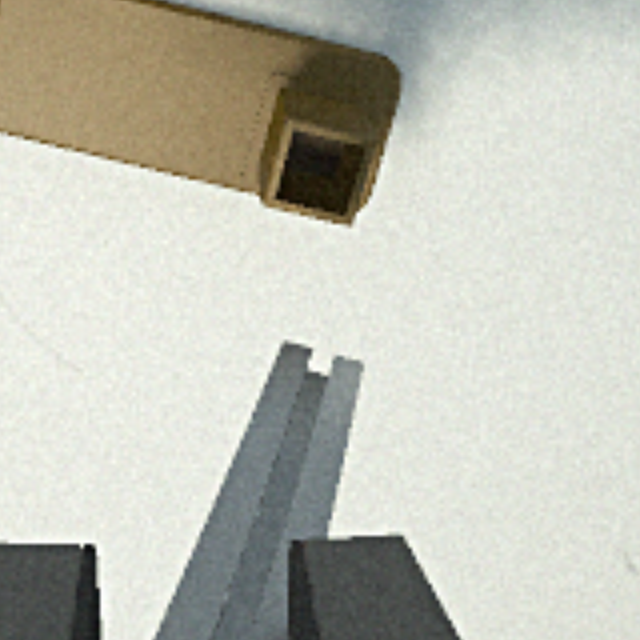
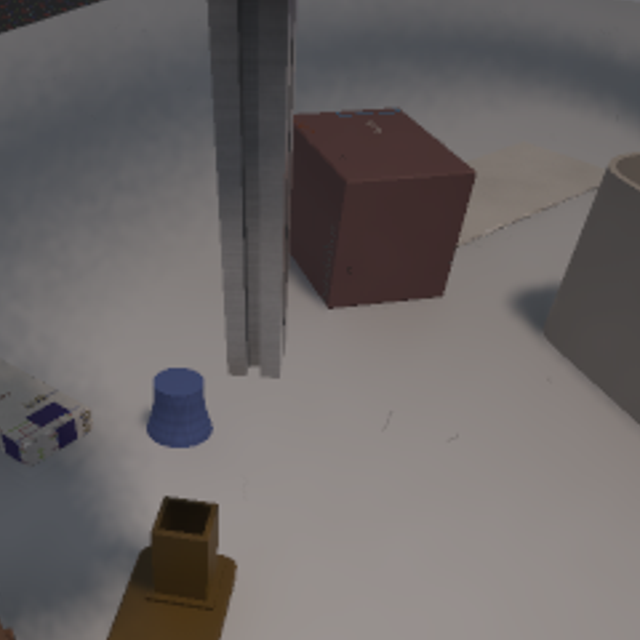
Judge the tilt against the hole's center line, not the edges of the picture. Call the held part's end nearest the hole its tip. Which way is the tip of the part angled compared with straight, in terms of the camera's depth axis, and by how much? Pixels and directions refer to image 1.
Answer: Away from the camera, 8°
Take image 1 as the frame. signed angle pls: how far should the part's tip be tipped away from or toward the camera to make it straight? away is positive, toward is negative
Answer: -8°
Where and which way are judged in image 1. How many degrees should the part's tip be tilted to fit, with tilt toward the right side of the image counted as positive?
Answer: -9°
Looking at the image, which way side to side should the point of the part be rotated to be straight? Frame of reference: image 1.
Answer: Left
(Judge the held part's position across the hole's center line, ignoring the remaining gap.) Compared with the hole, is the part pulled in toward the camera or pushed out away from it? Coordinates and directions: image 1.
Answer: Pushed out
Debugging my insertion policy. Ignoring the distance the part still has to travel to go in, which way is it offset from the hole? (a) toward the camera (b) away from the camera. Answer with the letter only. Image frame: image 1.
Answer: b
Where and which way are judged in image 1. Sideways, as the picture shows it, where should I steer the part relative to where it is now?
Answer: Further right
